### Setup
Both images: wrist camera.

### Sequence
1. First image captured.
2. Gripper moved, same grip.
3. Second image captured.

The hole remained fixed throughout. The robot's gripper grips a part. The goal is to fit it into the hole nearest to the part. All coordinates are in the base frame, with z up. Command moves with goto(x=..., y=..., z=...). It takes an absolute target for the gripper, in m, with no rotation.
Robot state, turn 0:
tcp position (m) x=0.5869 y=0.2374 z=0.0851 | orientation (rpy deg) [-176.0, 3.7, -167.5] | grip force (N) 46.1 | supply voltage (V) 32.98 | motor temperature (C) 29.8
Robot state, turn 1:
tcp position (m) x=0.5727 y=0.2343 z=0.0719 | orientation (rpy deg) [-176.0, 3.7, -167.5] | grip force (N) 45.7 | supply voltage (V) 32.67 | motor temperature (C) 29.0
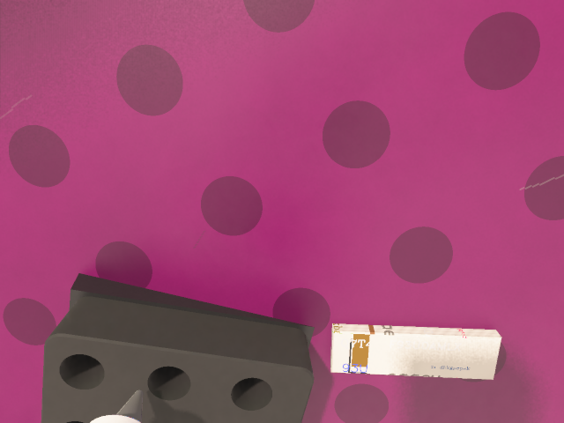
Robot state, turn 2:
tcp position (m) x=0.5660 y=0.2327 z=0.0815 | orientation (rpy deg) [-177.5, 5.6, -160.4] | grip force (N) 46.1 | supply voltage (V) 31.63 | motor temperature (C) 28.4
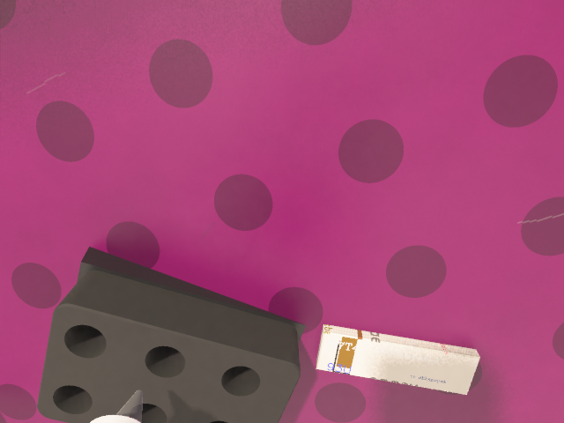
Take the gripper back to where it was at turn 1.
goto(x=0.5727, y=0.2343, z=0.0719)
